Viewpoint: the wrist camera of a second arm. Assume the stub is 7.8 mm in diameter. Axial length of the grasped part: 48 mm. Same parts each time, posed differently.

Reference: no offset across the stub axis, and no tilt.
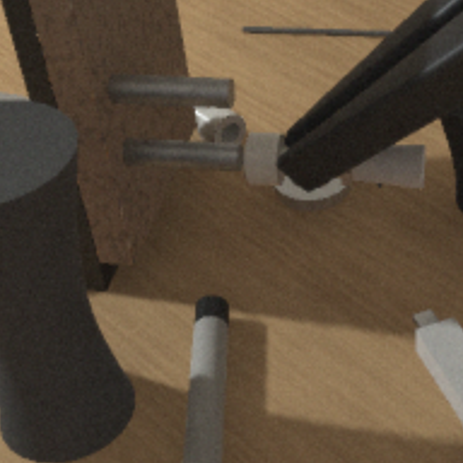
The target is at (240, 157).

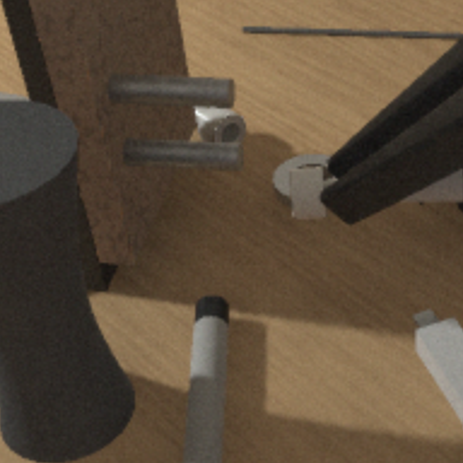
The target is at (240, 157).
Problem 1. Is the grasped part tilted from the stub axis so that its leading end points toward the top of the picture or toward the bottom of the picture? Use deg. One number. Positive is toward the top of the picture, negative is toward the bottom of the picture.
-8
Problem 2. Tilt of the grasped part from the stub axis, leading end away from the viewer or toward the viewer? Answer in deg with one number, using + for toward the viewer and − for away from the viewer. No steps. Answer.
7
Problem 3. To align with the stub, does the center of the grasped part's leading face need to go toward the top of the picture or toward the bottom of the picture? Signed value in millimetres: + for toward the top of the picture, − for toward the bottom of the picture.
9.5
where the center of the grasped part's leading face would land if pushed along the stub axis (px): (244, 192)
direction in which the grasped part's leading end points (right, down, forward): [-1.00, 0.09, -0.01]

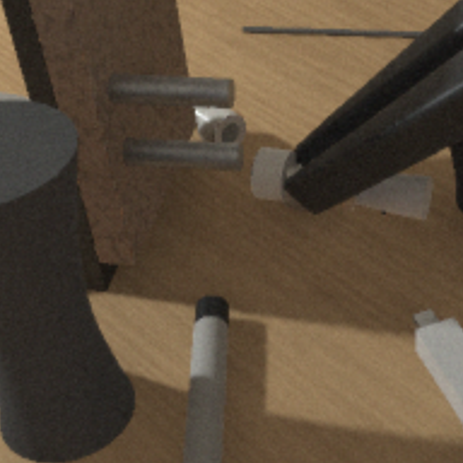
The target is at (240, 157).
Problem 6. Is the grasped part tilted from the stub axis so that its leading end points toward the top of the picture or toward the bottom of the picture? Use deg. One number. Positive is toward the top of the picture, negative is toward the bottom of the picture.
6
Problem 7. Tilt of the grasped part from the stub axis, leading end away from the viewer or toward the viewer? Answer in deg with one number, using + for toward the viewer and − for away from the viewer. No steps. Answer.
-7
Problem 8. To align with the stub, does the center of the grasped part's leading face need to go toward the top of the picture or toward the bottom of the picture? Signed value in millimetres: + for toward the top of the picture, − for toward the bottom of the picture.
3.8
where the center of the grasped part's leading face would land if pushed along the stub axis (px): (242, 171)
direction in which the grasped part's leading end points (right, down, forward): [-0.96, -0.16, 0.22]

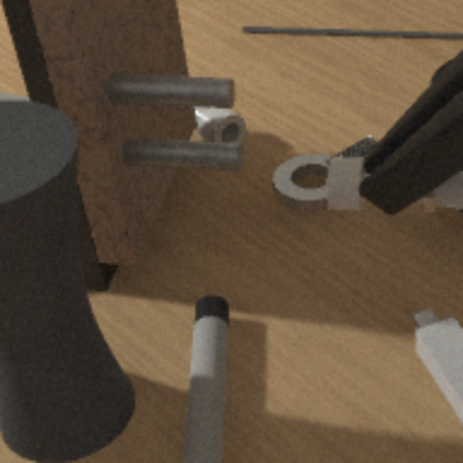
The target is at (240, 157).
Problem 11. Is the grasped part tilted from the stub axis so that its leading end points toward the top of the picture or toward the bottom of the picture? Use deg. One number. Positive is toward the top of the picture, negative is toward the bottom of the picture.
0
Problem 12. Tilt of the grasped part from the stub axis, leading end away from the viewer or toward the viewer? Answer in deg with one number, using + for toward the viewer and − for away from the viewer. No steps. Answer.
0
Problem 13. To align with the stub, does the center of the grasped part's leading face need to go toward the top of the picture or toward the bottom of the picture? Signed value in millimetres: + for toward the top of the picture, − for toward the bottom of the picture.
5.7
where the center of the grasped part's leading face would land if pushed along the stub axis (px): (240, 178)
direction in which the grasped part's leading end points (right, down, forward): [-0.99, -0.06, 0.11]

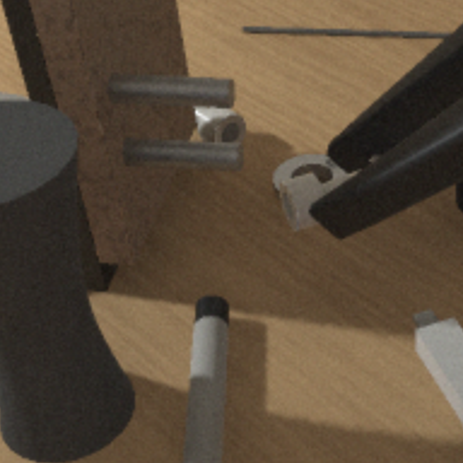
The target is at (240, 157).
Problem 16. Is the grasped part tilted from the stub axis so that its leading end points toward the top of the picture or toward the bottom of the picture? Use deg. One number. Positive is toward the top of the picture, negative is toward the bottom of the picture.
-19
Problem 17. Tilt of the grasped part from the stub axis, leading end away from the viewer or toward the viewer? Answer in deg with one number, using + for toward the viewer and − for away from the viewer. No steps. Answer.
26
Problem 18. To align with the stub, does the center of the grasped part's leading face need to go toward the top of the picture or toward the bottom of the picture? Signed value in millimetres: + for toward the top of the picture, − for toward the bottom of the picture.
12.7
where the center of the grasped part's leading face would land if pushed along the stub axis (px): (238, 203)
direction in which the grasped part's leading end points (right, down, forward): [-0.91, 0.29, -0.30]

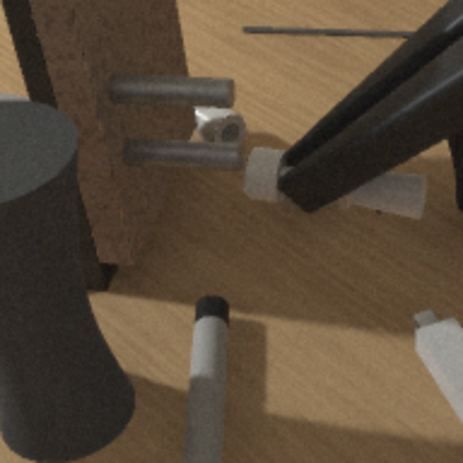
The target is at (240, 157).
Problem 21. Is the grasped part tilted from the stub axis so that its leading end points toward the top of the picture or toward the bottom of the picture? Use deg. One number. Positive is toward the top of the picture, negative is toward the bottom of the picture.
5
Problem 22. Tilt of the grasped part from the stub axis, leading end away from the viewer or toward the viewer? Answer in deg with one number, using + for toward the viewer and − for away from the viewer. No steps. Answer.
-4
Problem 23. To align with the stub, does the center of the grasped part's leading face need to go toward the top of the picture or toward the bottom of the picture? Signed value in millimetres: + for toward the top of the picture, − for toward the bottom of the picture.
3.9
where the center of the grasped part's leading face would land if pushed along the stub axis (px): (240, 171)
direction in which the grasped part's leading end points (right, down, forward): [-0.97, -0.15, 0.17]
